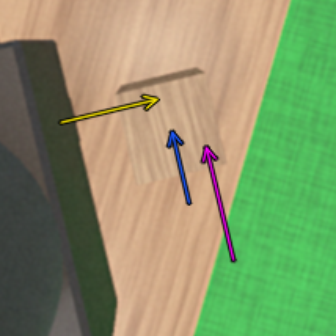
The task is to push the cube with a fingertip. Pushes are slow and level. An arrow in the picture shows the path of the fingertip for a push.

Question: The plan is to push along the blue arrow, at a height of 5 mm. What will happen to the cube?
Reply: It slides along with almost no turn.
